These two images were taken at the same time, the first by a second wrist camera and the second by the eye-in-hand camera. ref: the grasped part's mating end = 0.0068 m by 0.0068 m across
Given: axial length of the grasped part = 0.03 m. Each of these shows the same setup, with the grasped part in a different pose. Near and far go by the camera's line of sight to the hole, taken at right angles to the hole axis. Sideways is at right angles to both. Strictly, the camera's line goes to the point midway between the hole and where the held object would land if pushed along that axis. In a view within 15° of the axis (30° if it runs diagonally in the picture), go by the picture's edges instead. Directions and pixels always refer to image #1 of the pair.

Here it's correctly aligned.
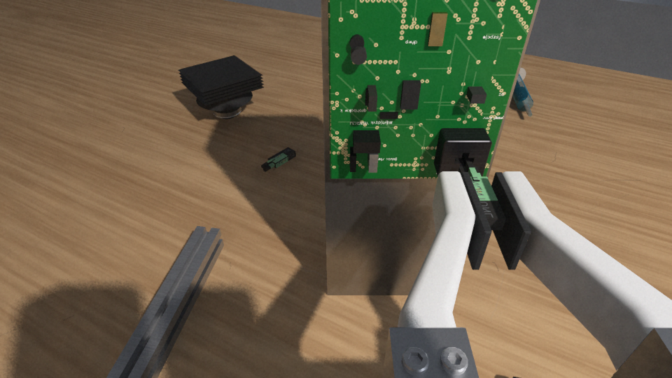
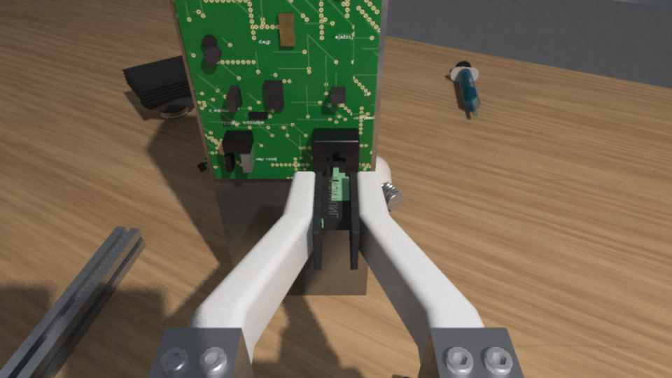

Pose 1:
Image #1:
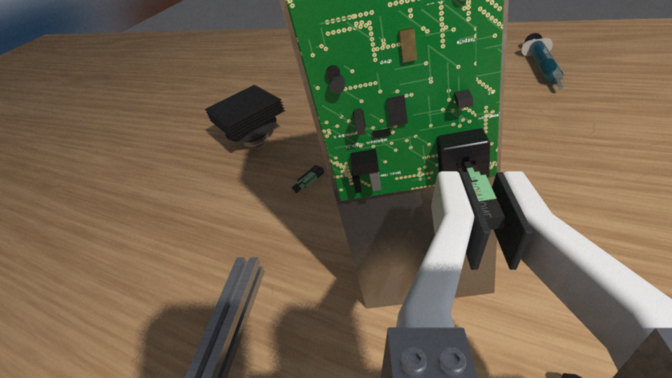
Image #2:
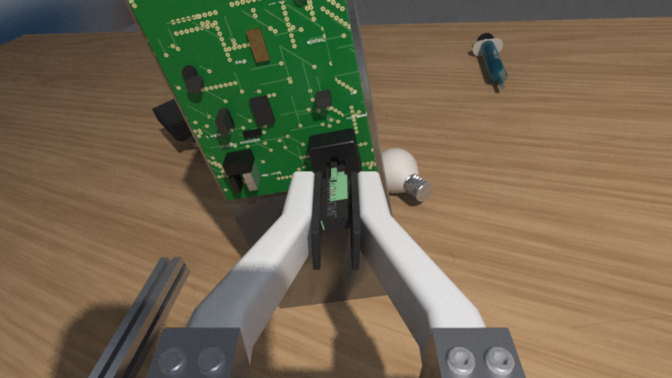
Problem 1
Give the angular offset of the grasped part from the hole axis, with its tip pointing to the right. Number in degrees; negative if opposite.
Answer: -0.3
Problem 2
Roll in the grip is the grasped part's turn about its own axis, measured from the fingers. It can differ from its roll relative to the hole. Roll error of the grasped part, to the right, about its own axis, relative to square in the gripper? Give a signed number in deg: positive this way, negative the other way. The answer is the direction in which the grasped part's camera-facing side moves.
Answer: -12.0
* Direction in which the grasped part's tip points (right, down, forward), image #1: [0.00, -0.64, 0.77]
